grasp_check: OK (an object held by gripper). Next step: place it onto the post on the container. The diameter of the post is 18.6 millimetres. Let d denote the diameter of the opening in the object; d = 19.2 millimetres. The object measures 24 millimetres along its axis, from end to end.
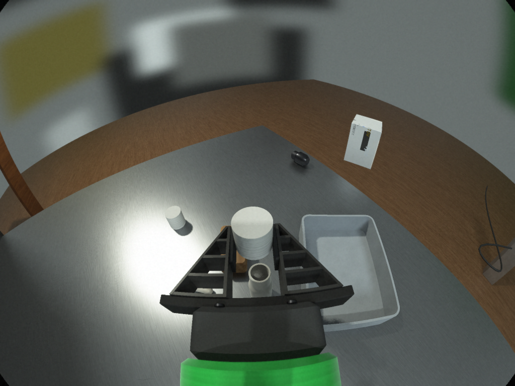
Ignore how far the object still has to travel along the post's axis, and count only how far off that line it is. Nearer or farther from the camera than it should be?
farther
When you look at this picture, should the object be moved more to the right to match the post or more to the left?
right
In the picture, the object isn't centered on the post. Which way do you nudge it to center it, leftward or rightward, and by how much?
Rightward, 2.3 mm
